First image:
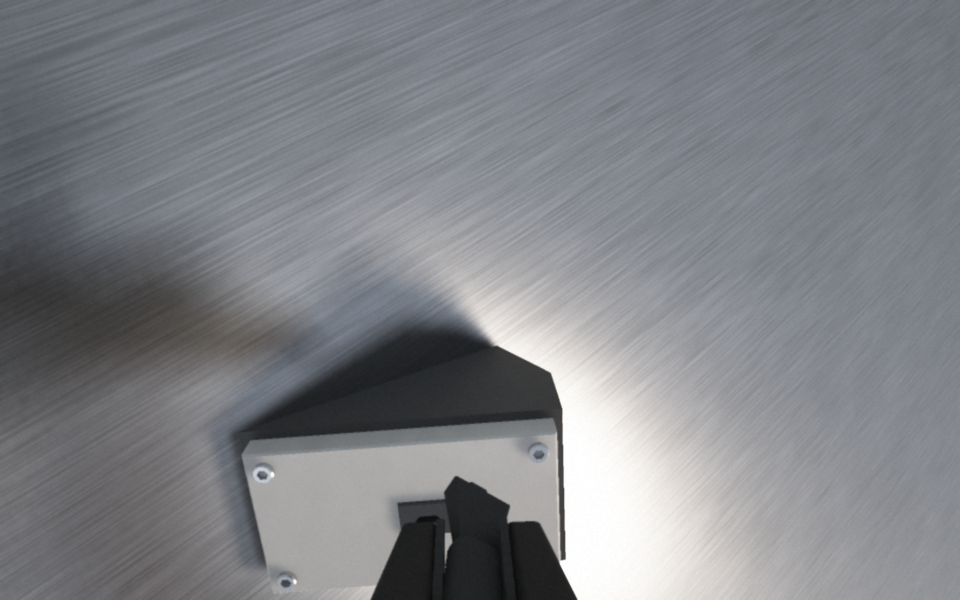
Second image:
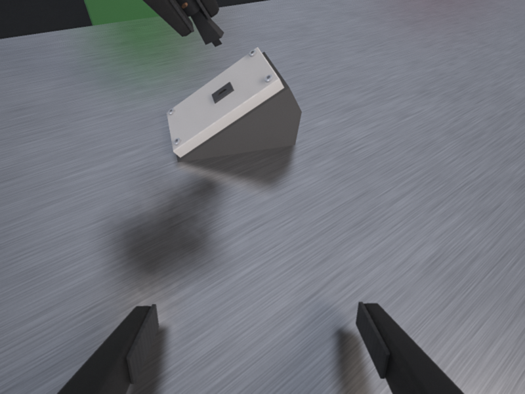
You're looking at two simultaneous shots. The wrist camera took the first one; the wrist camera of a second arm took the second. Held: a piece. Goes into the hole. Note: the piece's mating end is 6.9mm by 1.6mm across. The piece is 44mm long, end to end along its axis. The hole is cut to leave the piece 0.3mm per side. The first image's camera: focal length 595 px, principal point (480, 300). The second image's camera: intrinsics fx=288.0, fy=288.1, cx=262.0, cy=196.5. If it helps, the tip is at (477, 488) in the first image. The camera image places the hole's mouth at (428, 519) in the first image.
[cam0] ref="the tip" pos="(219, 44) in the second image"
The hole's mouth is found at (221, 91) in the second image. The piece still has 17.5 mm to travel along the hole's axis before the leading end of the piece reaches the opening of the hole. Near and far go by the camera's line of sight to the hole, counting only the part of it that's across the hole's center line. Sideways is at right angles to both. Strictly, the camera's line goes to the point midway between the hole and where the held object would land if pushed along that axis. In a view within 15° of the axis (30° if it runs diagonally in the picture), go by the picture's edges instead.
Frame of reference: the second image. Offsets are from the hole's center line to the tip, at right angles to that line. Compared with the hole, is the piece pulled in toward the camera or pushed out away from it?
Pushed out

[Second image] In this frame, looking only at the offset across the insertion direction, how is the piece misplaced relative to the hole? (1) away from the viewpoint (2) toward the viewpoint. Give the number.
1

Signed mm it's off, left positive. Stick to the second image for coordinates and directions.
-17.4 mm

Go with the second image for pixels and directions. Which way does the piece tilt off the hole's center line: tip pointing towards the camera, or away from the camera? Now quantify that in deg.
Towards, 4.1 degrees

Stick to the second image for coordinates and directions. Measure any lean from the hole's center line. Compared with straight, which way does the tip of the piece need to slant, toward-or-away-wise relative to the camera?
Away from the camera

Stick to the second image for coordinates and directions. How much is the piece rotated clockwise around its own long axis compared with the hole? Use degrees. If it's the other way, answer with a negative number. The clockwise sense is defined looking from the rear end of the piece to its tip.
35.3

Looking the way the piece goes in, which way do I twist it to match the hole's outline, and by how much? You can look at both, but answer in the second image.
Counterclockwise, 35.3°

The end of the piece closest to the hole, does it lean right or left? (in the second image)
It leans right.

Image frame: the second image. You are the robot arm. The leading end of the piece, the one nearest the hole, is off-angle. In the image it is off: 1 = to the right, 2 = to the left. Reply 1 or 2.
1
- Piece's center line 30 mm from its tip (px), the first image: (473, 573)
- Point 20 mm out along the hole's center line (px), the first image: (424, 572)
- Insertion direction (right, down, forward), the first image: [-0.03, -0.32, 0.95]
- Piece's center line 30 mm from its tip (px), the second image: (189, 4)
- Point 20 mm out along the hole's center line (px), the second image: (205, 69)
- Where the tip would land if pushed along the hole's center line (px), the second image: (232, 64)
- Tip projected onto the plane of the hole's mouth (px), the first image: (475, 448)

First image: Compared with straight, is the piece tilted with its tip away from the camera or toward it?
It's tilted with its tip away from the camera.

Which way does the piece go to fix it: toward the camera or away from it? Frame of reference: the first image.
Away from the camera, 23.7 mm.

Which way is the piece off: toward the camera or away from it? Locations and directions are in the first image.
Toward the camera, 23.7 mm.
